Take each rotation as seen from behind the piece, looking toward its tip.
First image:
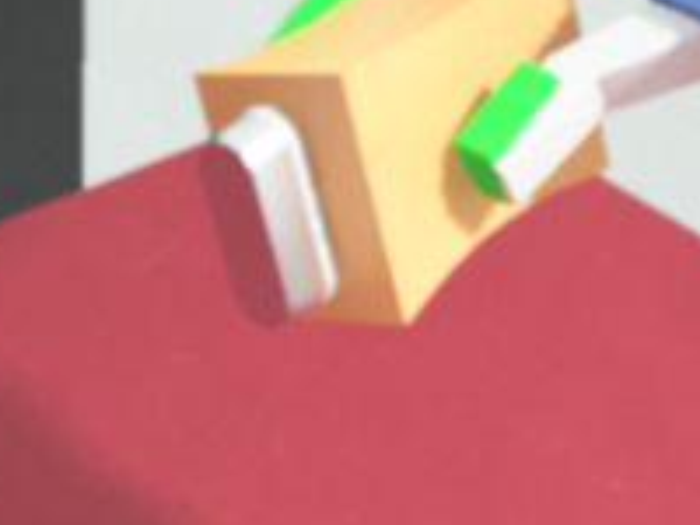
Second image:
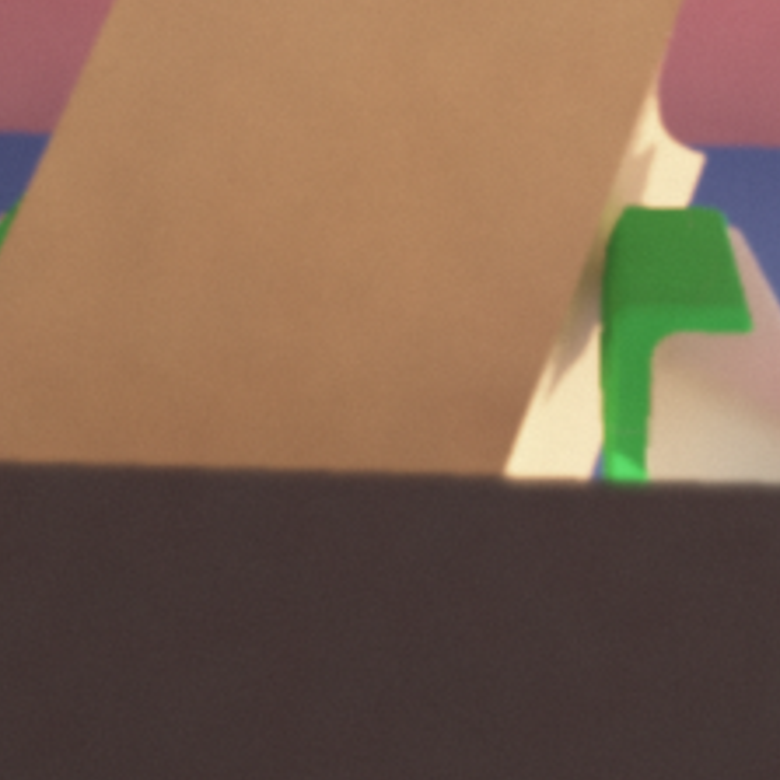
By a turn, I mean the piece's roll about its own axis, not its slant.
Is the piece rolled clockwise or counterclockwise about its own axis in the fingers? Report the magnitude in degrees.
19 degrees clockwise
